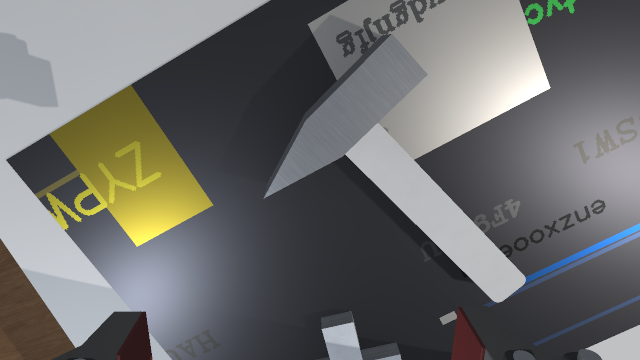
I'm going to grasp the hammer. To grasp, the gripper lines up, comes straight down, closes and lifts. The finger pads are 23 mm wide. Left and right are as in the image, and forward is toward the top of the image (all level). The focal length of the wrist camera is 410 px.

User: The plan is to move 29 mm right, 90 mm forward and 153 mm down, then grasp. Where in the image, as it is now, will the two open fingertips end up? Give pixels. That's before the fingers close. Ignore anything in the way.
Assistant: (278, 28) and (427, 30)

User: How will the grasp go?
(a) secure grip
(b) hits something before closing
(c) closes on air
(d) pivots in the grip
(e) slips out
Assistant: e

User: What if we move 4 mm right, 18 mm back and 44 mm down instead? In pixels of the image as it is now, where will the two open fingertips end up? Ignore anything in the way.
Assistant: (205, 306) and (420, 303)

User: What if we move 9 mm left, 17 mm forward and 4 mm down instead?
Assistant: (115, 286) and (423, 283)

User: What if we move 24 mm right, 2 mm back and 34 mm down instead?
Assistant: (251, 283) and (484, 280)

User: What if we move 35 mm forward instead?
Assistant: (133, 233) and (466, 230)

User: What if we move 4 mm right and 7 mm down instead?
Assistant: (173, 329) and (458, 324)

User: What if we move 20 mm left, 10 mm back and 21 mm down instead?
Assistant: (115, 328) and (370, 324)
